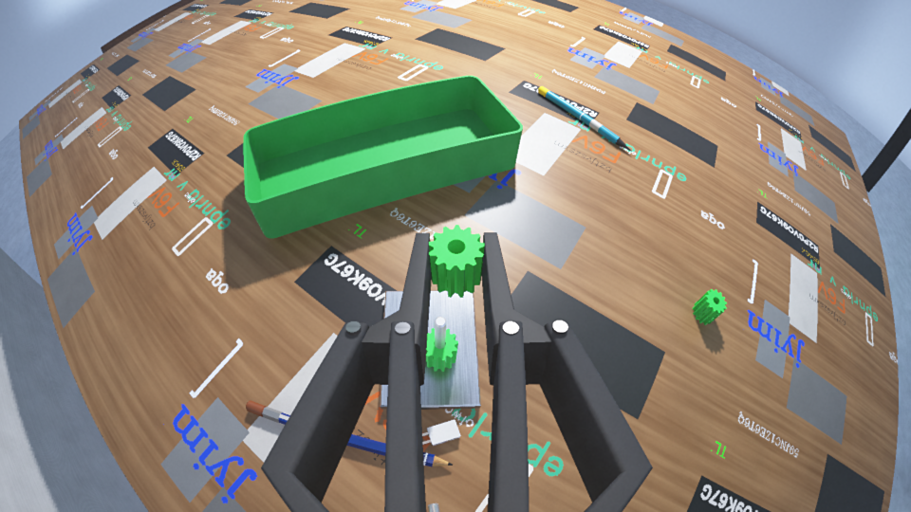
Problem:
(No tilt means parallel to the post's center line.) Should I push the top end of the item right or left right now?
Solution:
Right
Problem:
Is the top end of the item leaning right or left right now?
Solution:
Left
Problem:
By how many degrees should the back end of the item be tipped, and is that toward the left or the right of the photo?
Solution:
3°, toward the right.
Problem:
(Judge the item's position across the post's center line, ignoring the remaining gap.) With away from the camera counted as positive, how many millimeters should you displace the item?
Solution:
-2 mm
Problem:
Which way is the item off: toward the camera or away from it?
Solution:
Away from the camera, 2 mm.
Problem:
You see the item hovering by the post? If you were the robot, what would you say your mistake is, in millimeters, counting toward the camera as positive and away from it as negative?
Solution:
-2 mm
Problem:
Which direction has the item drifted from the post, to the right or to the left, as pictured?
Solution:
It has drifted to the right.
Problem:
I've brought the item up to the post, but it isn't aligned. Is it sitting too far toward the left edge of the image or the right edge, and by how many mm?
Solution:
The right edge, 7 mm
